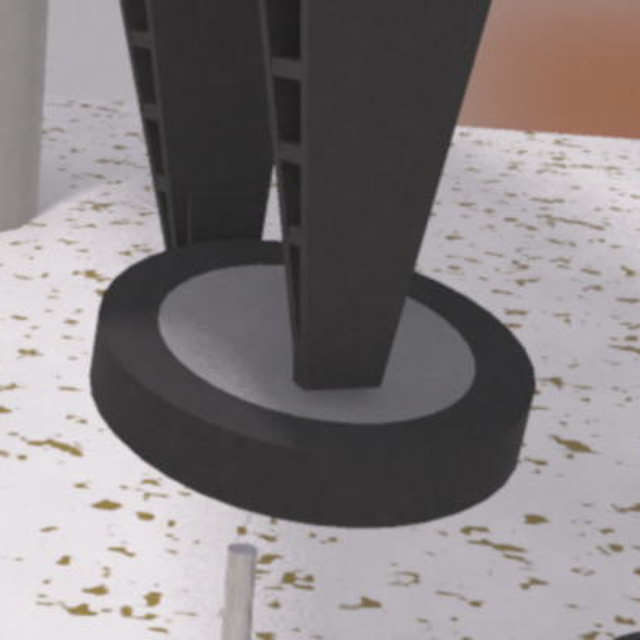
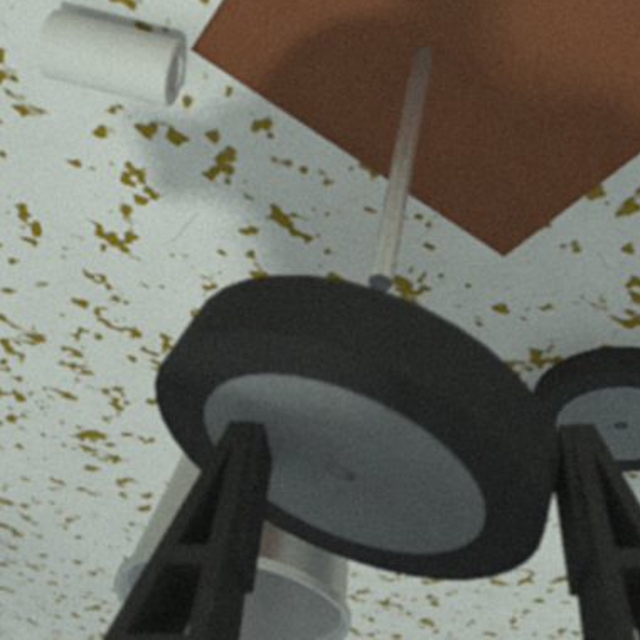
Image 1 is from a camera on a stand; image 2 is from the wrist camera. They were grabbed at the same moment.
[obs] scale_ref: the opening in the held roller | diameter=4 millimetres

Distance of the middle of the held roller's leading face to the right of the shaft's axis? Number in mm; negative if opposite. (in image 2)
1.3
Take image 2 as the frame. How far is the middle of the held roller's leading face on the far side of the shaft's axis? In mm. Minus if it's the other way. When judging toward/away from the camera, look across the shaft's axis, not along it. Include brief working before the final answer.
Image 2: leading end at (367,410), shaft at (380,282)
Image 1: leading end at (302,409), shaft at (242,548)
Let g be the gap along the axis, d the offset away from image 2's camera, and s the offset to the right in image 2
s ≈ 1.3 mm
In image 2 it looks 16.3 mm out along the axis: 0.74 g + 0.68 d - 0.01 s = 16.3
In image 1 it looks 5.7 mm across the axis (right is positive): 0.97 d - 0.23 s = 5.7
Solving: g = 16.4 mm, d = 6.2 mm
Answer: 6.2
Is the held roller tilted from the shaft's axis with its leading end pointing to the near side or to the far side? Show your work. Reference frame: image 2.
Leading end at (367,410)
10 mm back along its center line: (337,477)
If it were straight, that would be at (354,480)
The difference has a component of 1.8 px to the far side
At about 4.19 px/mm, that's 1.8 / 4.19 = 0.4 mm
Its tail end leans asin(0.4 / 10) = 2° that way, so its leading end points to the near side
Answer: Near side
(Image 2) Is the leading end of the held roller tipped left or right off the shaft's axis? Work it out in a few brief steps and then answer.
Leading end at (367,410)
10 mm back along its center line: (337,477)
If it were straight, that would be at (354,480)
The difference has a component of 17.8 px left
At about 8.38 px/mm, that's 17.8 / 8.38 = 2.1 mm
Its tail end leans asin(2.1 / 10) = 12° that way, so its leading end points right
Answer: Right
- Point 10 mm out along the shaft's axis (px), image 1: (248,466)
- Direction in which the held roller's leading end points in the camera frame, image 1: [-0.12, 0.90, 0.41]
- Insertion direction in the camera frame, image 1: [-0.05, 0.97, 0.22]
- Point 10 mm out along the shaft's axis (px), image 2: (369,338)
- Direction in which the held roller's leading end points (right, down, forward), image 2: [0.33, -0.66, 0.68]
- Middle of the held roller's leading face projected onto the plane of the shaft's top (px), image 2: (384,313)
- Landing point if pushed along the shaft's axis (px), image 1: (292,544)
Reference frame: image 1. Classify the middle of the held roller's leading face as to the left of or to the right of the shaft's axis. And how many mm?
5.7 mm right
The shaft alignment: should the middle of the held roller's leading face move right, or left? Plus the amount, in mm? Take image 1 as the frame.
5.7 mm left
